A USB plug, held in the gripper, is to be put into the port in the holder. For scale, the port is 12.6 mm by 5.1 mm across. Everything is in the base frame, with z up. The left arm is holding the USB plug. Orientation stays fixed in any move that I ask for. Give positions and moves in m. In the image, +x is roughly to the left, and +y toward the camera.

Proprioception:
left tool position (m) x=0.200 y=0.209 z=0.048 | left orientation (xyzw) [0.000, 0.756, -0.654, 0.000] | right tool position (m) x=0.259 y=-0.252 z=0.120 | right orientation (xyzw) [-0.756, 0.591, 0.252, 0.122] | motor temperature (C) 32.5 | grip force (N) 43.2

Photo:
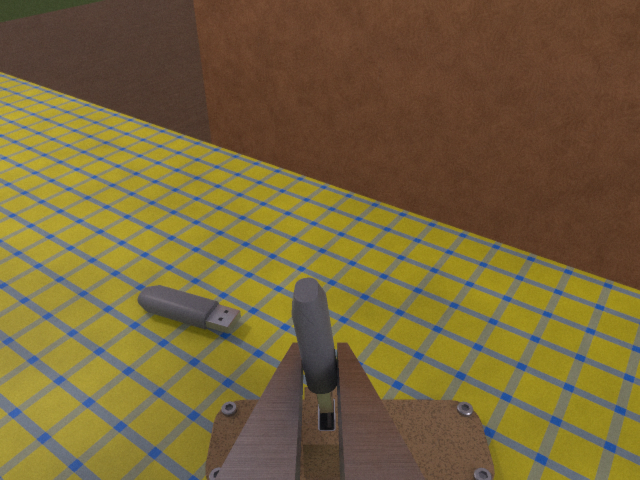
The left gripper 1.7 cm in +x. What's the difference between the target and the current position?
x=0.017 y=0.000 z=0.000
